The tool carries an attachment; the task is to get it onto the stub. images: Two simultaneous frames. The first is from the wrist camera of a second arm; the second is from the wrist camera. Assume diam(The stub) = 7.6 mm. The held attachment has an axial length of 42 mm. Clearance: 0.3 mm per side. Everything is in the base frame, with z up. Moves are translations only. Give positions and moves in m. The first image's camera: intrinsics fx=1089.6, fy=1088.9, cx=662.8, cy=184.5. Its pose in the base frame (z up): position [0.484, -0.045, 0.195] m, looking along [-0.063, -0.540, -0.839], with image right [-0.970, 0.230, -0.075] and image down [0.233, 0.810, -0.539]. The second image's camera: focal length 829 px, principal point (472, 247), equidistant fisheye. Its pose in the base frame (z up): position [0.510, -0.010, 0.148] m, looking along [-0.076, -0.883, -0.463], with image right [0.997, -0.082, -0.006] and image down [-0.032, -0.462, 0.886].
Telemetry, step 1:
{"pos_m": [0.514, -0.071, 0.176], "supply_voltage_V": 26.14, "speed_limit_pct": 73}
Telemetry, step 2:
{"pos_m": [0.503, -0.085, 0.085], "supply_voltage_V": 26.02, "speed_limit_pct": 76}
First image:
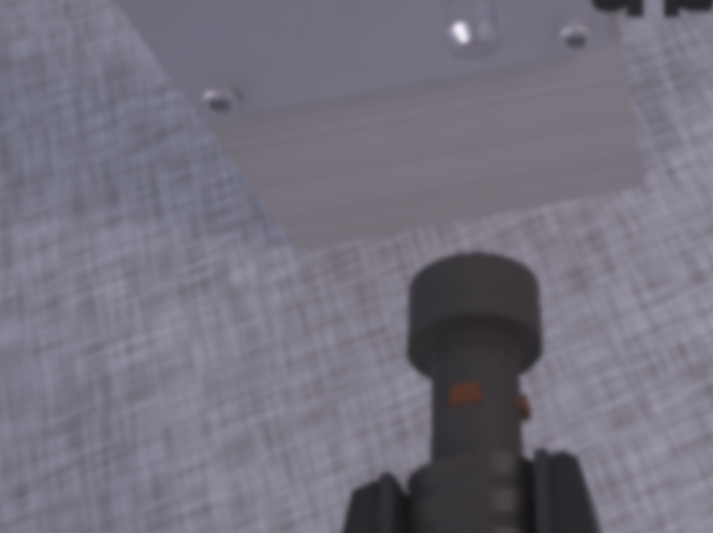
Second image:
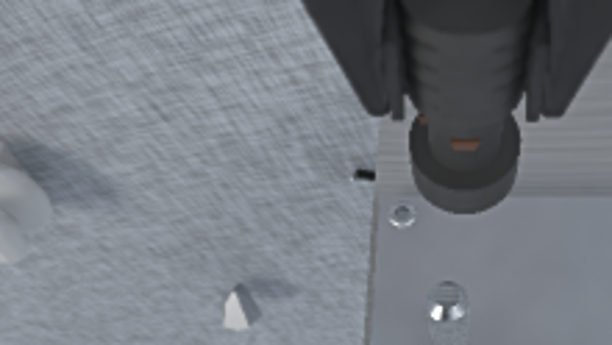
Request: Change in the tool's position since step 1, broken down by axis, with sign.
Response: [-0.011, -0.014, -0.091]

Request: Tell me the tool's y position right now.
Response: -0.085

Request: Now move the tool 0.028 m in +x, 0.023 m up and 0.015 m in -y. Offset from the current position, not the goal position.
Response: [0.028, -0.015, 0.023]

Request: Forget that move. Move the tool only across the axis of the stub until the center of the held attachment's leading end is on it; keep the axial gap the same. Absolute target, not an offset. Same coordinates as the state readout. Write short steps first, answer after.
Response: Now at [0.503, -0.085, 0.085]
Move by [-0.004, 0.000, 0.007]
x: 0.503 - 0.004 = 0.499
y: -0.085 + 0.000 = -0.085
z: 0.085 + 0.007 = 0.092
Answer: [0.499, -0.085, 0.092]
